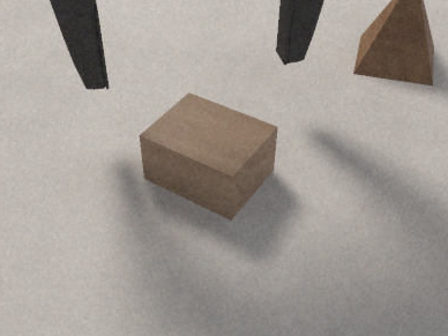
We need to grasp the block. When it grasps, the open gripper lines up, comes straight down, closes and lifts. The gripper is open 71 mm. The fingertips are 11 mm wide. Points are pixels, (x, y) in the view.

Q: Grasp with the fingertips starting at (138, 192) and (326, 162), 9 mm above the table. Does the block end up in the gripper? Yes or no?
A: No
